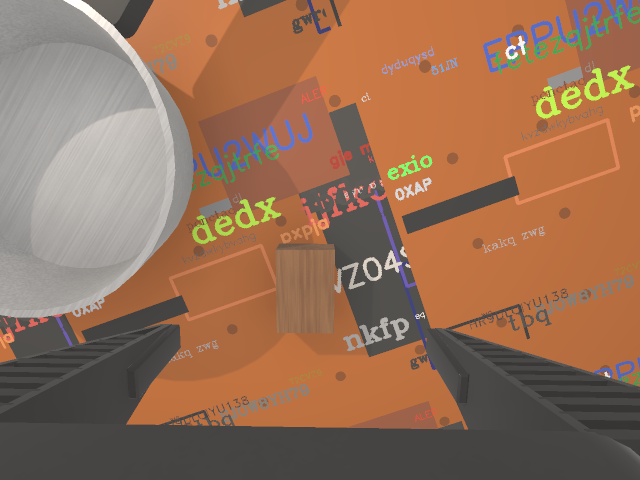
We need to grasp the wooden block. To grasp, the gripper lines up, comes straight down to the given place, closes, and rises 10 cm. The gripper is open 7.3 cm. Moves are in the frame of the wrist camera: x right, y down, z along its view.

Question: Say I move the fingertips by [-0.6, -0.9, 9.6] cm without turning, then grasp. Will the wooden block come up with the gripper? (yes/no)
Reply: yes
